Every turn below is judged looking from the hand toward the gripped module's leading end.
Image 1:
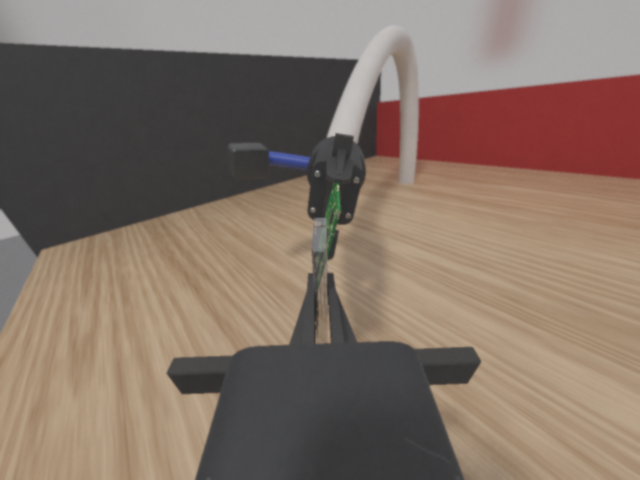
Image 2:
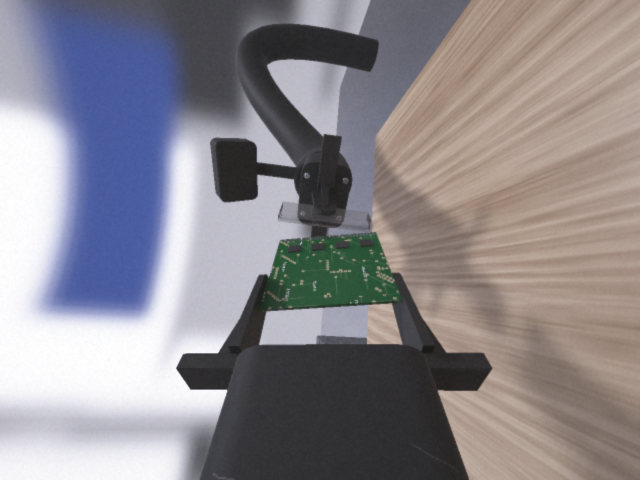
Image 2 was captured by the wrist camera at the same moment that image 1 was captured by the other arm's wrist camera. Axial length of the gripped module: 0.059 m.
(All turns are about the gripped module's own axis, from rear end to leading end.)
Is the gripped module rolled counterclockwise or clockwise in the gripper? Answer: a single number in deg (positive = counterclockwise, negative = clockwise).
4

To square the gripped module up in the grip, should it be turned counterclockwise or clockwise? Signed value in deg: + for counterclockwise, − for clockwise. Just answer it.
-4

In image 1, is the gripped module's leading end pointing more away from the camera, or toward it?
toward
